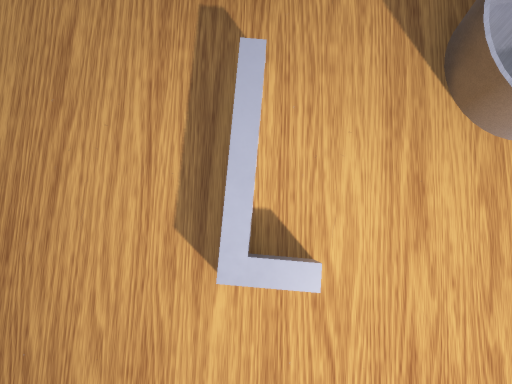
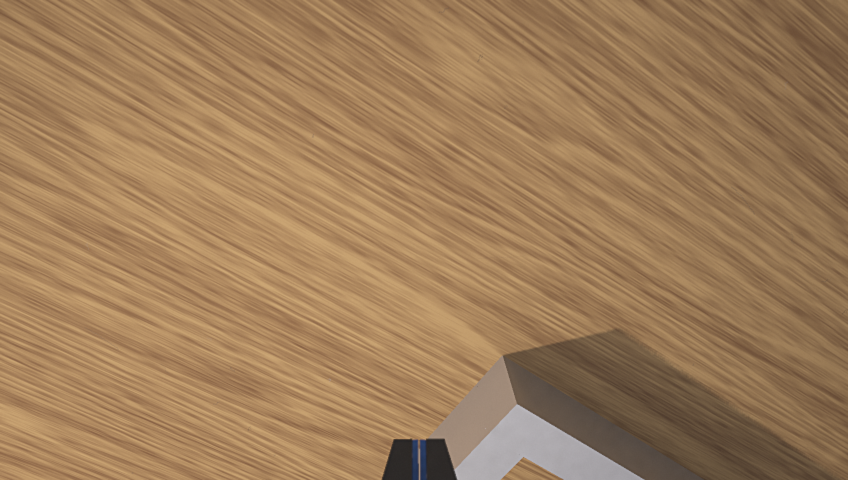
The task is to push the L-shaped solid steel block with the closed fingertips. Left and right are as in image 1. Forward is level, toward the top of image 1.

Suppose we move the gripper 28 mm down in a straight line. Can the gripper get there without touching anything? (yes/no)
yes
